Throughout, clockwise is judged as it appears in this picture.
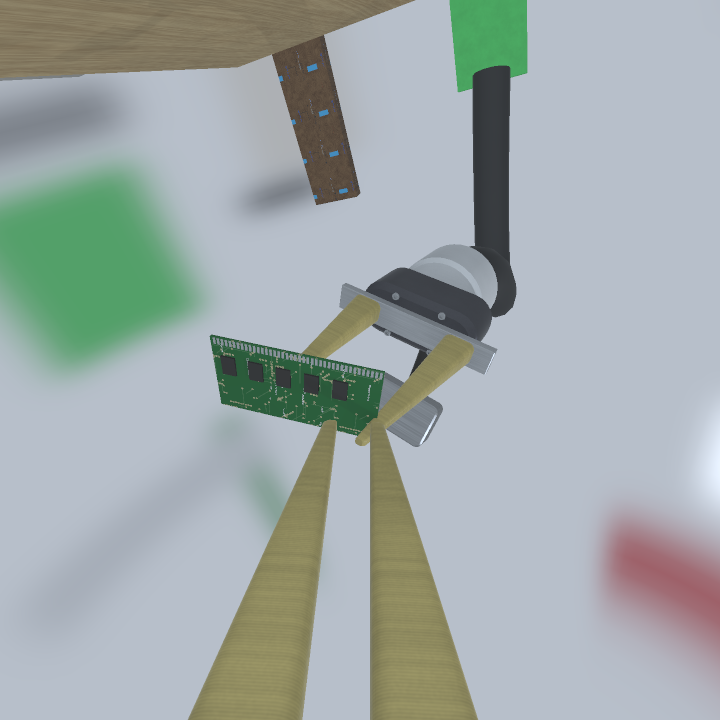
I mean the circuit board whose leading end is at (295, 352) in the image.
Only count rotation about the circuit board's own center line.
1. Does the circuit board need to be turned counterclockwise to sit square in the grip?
No
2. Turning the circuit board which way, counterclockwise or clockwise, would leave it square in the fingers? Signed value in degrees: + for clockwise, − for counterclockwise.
+19.4
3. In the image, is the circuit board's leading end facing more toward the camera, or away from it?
Toward
